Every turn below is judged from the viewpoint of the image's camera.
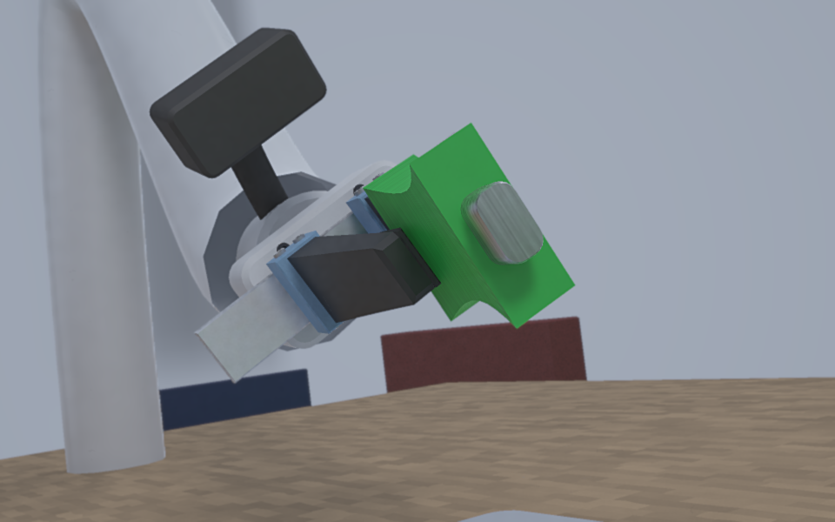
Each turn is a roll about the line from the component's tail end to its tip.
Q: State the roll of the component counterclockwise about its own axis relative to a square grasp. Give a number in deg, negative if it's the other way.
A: -4
